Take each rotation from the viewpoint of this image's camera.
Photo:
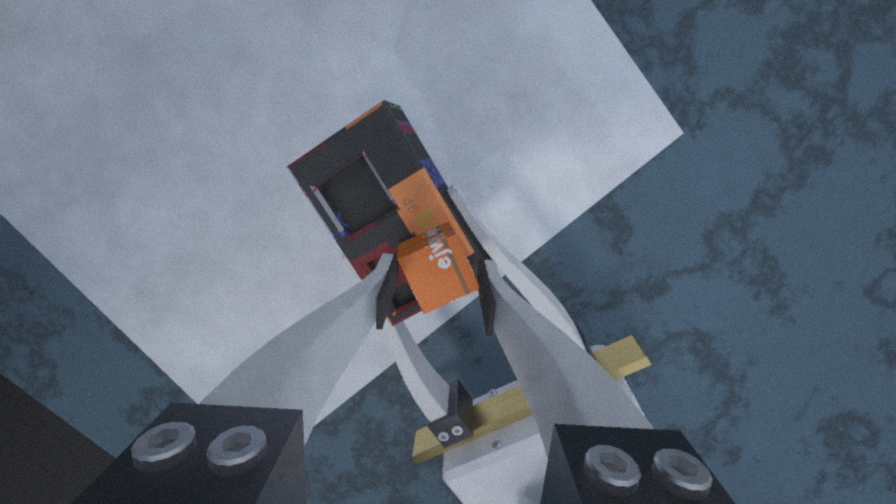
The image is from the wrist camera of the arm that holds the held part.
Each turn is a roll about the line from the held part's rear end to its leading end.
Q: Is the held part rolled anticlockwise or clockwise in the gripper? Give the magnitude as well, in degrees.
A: 28 deg anticlockwise

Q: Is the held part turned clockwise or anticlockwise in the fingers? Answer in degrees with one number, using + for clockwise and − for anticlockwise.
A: -28
